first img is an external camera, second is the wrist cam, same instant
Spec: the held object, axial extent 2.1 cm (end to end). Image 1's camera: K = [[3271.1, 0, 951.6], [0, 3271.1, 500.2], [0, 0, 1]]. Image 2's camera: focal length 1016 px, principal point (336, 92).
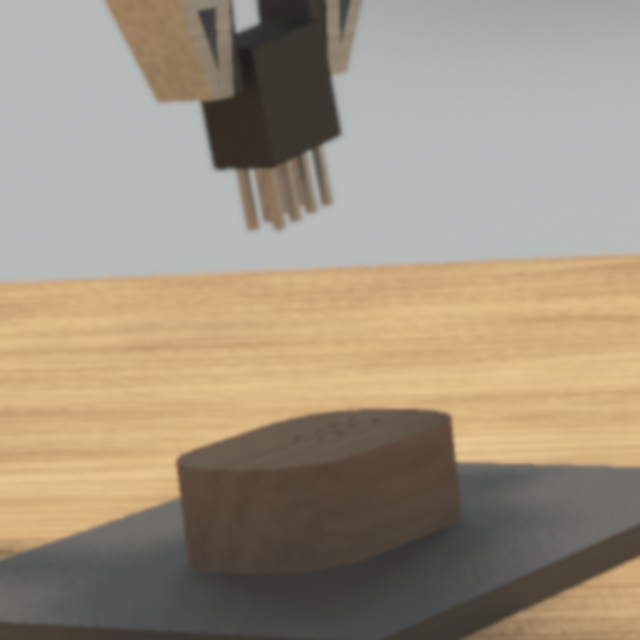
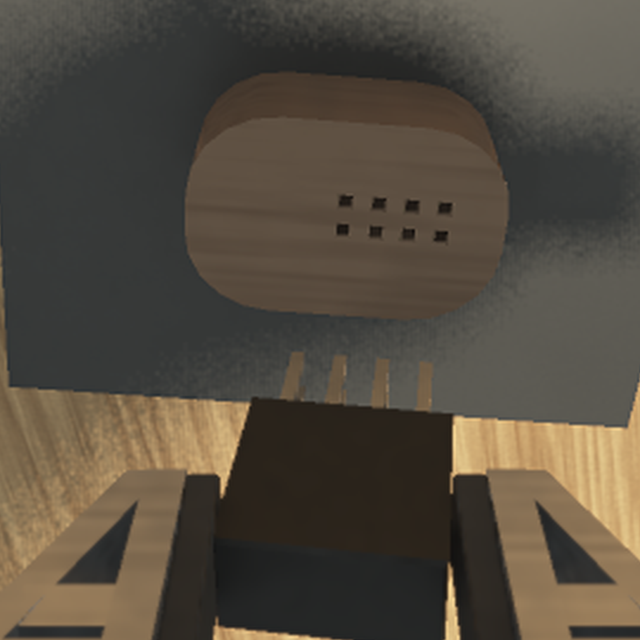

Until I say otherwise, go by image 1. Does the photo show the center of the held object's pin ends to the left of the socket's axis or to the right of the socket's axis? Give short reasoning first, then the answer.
Tip at (291, 217), socket at (335, 428)
Gap along the axis ≈ 25.7 mm
Pushed straight in, it lands at (316, 435)
Its miss has a component of 19.7 px to the left
Scale that way ≈ 8.68 px/mm
Offset = 19.7 / 8.68 = 2.3 mm
Answer: Left
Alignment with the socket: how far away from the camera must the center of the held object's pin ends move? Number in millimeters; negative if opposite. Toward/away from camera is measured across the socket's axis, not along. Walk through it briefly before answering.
Image 1: tip at (291, 217), socket at (335, 428)
Image 2: tip at (361, 379), socket at (393, 219)
Let g be the gap along the axis, d the offset away from image 1's camera, and s the offset to the right in image 1
s ≈ -2.3 mm
In image 1 it looks 24.7 mm out along the axis: 0.98 g + 0.18 d = 24.7
In image 2 it looks -4.0 mm across the axis (right is positive): 0.9 d + 0.44 s = -4.0
Solving: g = 25.8 mm, d = -3.3 mm
Answer: 3.3
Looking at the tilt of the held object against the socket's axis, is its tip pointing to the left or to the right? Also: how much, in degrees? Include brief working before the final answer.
Tip at (291, 217)
20 mm back along its center line: (258, 45)
If it were straight, that would be at (270, 42)
The difference has a component of 11.9 px to the left
At about 8.99 px/mm, that's 11.9 / 8.99 = 1.3 mm
Its back end leans asin(1.3 / 20) = 4° that way, so its tip points to the right
Answer: Right, 4°
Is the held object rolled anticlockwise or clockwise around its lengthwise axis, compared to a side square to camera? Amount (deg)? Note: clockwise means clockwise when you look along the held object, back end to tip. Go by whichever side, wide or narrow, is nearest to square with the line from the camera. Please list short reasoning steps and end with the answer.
Across its tip, its midline runs from (274, 217) to (308, 216)
Square to the camera, that would run from (271, 220) to (310, 213)
So it's rolled about 33° clockwise
Answer: Clockwise, 33°
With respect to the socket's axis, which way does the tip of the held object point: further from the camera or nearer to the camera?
Further
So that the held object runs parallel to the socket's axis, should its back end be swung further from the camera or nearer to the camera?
Further
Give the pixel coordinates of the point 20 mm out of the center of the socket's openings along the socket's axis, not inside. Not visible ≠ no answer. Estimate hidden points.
(316, 260)
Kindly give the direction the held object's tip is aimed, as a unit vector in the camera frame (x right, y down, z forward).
[0.12, 0.94, 0.32]
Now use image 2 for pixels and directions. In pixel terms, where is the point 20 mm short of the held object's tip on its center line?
(330, 581)
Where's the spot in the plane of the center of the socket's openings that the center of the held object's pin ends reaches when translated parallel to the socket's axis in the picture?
(356, 218)
